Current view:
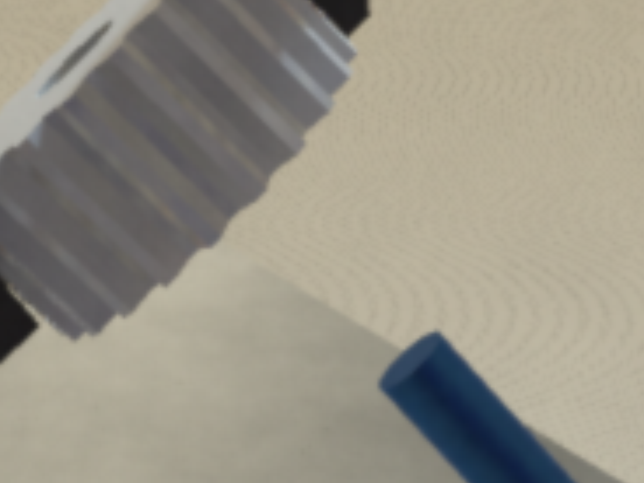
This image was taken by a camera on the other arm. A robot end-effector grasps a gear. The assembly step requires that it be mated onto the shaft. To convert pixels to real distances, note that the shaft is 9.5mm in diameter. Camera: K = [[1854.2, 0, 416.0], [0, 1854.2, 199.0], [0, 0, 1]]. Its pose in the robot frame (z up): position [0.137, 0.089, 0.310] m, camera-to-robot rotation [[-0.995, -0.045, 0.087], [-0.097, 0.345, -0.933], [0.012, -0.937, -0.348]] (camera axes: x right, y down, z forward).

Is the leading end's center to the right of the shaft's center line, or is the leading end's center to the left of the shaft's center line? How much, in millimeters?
3.7 mm left
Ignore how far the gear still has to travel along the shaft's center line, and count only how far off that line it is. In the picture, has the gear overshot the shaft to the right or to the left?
It has overshot to the left.
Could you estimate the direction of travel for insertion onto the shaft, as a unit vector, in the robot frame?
[-0.66, 0.00, -0.75]
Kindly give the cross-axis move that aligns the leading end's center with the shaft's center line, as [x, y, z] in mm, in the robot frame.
[-2.4, -1.9, 2.1]
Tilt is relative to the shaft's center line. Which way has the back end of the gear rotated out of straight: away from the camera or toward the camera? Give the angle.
Toward the camera, 4°
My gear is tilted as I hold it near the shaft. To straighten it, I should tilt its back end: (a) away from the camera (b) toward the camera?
a
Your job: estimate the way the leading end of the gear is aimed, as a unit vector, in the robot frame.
[-0.68, -0.09, -0.73]
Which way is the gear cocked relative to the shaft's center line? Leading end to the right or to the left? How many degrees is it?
3 degrees right
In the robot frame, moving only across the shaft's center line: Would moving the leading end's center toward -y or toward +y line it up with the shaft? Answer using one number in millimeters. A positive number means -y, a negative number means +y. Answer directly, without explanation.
1.9
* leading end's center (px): (208, 187)
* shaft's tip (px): (409, 360)
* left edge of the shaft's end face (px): (379, 388)
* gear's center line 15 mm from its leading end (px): (111, 93)
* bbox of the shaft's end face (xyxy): [378, 331, 441, 389]
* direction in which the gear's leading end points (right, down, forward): [0.68, 0.68, 0.28]
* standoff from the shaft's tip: 30.6 mm
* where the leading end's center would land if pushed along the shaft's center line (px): (387, 382)
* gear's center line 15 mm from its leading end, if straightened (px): (116, 87)
